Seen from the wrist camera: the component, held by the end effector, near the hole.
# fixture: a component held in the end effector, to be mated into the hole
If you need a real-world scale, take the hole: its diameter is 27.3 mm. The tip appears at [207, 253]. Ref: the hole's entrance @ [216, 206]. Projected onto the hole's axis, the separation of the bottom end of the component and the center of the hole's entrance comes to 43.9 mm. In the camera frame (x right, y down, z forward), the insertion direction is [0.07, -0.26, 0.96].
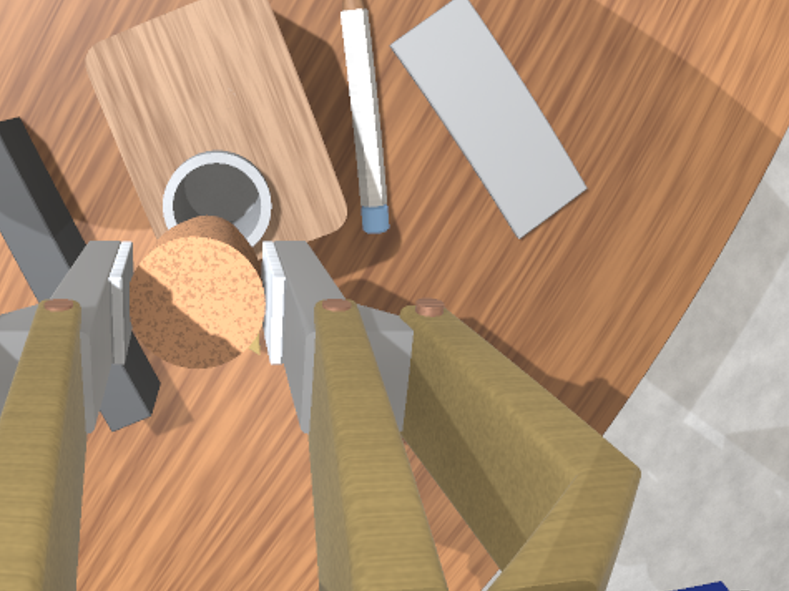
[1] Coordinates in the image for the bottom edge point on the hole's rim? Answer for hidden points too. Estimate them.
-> [216, 249]

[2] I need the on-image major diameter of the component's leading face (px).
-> 78

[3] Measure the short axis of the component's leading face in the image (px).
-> 75

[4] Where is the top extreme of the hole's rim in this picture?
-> [217, 162]

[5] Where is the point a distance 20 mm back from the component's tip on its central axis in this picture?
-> [203, 274]

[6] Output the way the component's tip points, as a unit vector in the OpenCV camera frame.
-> [0.07, -0.26, 0.96]

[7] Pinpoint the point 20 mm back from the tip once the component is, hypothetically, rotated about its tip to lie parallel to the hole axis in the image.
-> [203, 274]

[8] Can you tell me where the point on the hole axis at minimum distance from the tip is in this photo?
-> [209, 237]

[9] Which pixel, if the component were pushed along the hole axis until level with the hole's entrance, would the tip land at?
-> [215, 219]

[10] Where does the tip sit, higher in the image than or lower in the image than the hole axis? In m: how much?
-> 0.0041 m lower

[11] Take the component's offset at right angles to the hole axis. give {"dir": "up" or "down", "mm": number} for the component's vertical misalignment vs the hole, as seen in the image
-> {"dir": "down", "mm": 4.1}
